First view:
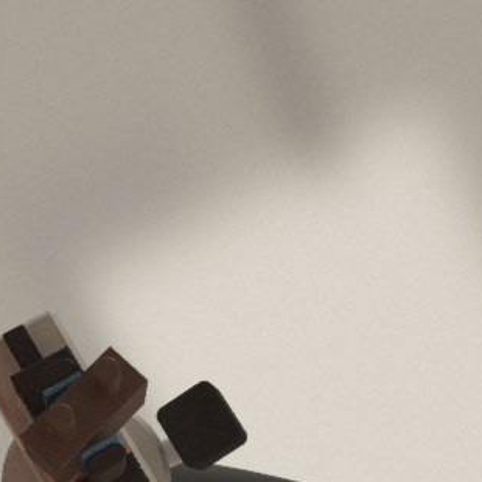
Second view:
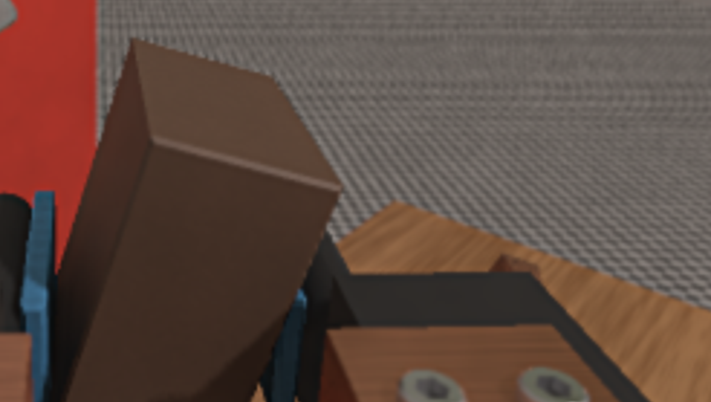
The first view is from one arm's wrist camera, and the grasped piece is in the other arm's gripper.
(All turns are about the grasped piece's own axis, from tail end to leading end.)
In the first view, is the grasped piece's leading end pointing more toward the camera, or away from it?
toward
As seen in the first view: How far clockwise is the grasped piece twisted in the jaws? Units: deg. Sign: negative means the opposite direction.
-16
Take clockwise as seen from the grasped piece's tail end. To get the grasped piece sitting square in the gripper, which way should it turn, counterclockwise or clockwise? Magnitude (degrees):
counterclockwise, 16 degrees
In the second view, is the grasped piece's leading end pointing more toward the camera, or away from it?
away
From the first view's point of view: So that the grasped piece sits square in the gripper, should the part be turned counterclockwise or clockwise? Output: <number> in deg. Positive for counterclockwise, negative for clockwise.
-16
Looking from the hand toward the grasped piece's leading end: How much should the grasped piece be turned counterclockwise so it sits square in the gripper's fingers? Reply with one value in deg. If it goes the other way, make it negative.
16
